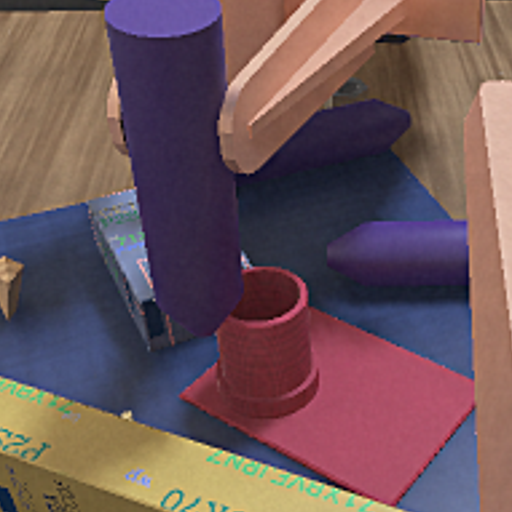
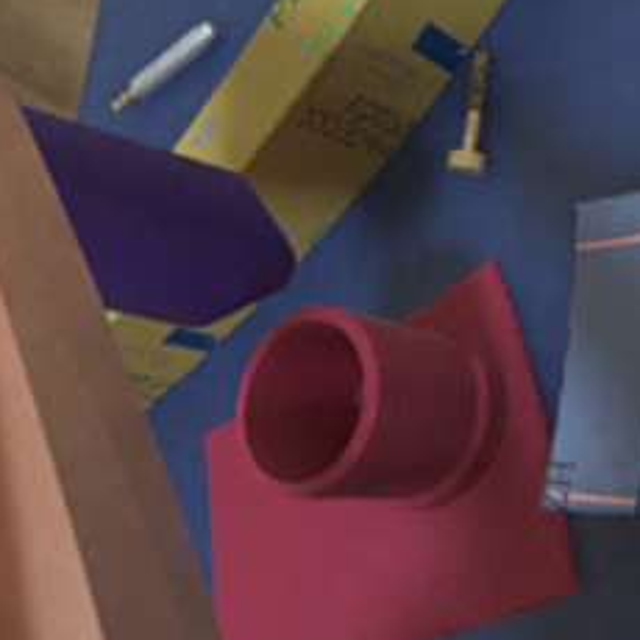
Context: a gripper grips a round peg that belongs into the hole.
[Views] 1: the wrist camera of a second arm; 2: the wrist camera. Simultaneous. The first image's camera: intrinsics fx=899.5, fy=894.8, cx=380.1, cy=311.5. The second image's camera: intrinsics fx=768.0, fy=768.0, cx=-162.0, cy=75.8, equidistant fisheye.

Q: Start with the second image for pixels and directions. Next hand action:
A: Swing the round peg's back end 4 deg closer to the camera, pivoting on its tip. Move the round peg 0.019 m down in the image and 0.010 m closer to the camera. Then slide it straight in.
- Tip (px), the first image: (203, 327)
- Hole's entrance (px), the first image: (259, 295)
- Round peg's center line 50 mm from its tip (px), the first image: (185, 181)
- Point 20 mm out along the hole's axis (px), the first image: (253, 239)
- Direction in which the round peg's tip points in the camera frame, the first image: [-0.05, 0.71, 0.70]
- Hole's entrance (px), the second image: (300, 401)
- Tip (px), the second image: (279, 266)
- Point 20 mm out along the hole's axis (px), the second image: (200, 385)
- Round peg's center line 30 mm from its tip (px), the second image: (117, 224)
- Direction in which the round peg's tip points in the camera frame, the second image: [0.96, 0.29, 0.07]
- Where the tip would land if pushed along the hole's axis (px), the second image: (286, 269)
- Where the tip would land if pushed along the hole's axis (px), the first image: (204, 332)

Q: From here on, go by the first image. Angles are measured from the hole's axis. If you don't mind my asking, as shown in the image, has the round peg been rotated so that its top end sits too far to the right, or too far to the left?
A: Its top end sits 2° too far to the right.

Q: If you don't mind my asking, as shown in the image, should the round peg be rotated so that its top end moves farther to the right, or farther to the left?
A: Its top end should move 2° farther to the left.
